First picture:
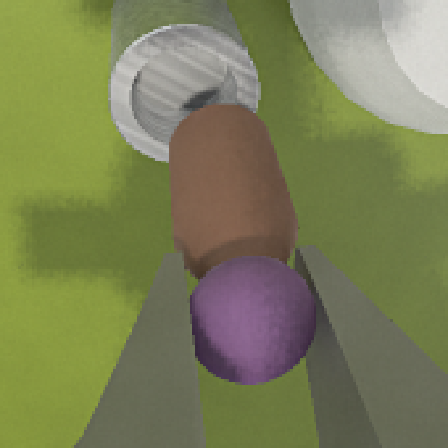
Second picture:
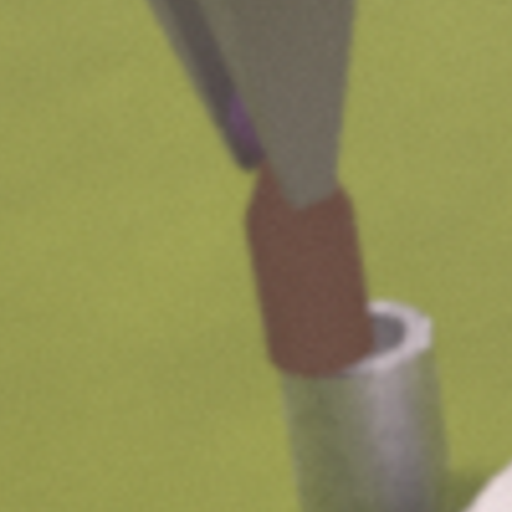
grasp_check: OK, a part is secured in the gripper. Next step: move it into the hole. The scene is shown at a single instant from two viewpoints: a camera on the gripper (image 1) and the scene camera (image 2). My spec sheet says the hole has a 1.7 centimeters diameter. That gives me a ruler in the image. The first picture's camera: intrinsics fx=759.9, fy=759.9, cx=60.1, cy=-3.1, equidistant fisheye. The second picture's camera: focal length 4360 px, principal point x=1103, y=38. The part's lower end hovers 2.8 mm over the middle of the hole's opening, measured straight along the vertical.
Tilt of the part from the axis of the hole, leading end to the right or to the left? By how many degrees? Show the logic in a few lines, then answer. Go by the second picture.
Leading end at x=322, y=352
20 mm back along its center line: x=302, y=236
If it were straight, that would be at x=305, y=236
The difference has a component of 2.7 px to the left
At about 6.74 px/mm, that's 2.7 / 6.74 = 0.4 mm
Its tail end leans asin(0.4 / 20) = 1° that way, so its leading end points to the right
Answer: 1 degree right
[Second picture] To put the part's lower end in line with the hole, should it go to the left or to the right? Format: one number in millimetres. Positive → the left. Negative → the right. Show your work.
Leading end at x=322, y=352, hole at x=353, y=337
Gap along the axis ≈ 2.8 mm
Pushed straight in, it lands at x=325, y=368
Its miss has a component of 32.2 px to the left
Scale that way ≈ 6.6 px/mm
Offset = 32.2 / 6.6 = 4.9 mm
Answer: -4.9
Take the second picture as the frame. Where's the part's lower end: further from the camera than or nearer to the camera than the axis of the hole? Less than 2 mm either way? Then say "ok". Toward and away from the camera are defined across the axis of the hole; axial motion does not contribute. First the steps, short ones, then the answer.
The second picture: leading end at x=322, y=352, hole at x=353, y=337
The first picture: leading end at x=220, y=149, hole at x=184, y=97
Let g be the gap along the axis, d the offset away from the second picture's camera, and s the offset to the right in the second picture
s ≈ -4.9 mm
In the second picture it looks -1.5 mm out along the axis: 0.88 g + 0.47 d = -1.5
In the first picture it looks 4.2 mm across the axis (right is positive): -0.82 d + 0.57 s = 4.2
Solving: g = 2.9 mm, d = -8.5 mm
Answer: Nearer
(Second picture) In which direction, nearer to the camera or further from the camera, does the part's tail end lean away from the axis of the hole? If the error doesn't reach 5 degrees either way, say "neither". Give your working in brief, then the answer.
Leading end at x=322, y=352
20 mm back along its center line: x=302, y=236
If it were straight, that would be at x=305, y=236
The difference has a component of 0.6 px further from the camera
At about 2.98 px/mm, that's 0.6 / 2.98 = 0.2 mm
Its tail end leans asin(0.2 / 20) = 1° that way, so its leading end points nearer to the camera
Answer: neither
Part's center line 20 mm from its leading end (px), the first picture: x=233, y=218
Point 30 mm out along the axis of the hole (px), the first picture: x=200, y=195
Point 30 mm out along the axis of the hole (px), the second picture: x=328, y=165
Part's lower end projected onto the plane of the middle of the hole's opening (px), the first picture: x=218, y=141
